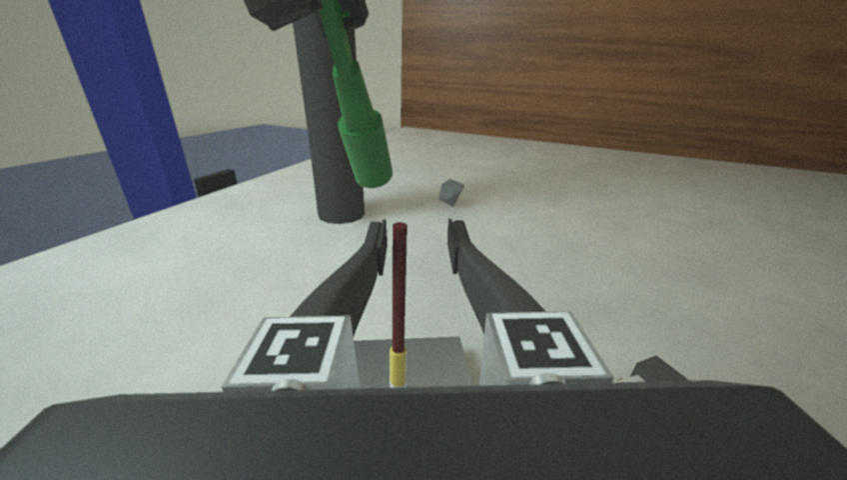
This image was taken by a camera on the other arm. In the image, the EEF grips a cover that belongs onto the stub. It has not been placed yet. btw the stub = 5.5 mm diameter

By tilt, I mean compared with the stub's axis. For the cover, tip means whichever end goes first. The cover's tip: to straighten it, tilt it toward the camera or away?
Toward, by 27°.
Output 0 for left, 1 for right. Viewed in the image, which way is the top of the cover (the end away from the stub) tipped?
0
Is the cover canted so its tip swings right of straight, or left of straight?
Right
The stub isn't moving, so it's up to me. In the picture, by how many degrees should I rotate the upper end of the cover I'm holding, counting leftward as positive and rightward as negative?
-9°
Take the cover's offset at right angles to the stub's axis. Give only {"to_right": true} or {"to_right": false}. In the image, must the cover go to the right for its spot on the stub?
{"to_right": true}
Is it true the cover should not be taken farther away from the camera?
Yes
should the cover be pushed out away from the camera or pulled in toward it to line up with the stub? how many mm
pulled in toward the camera, 2.2 mm
